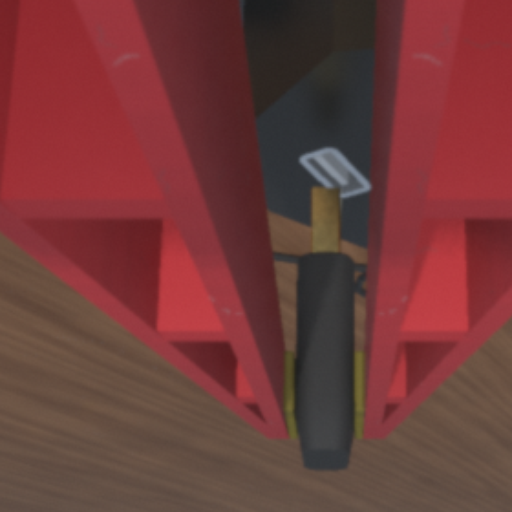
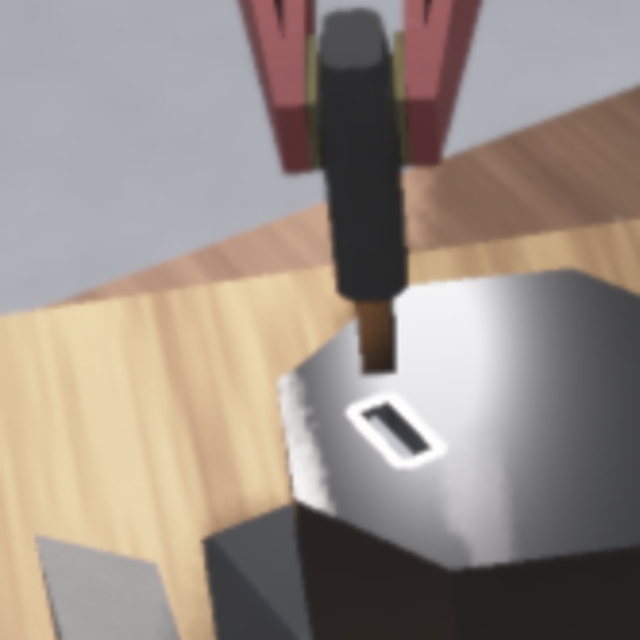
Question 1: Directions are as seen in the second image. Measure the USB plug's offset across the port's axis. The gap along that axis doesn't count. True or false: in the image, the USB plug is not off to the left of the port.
False

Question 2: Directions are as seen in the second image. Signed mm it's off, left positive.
1.2 mm

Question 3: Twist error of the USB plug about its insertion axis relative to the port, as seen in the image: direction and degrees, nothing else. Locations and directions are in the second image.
clockwise 28.7°

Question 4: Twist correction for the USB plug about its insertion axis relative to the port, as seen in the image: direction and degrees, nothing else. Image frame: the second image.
counterclockwise 28.7°

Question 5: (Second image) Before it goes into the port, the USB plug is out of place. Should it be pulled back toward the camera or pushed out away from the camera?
Pulled back
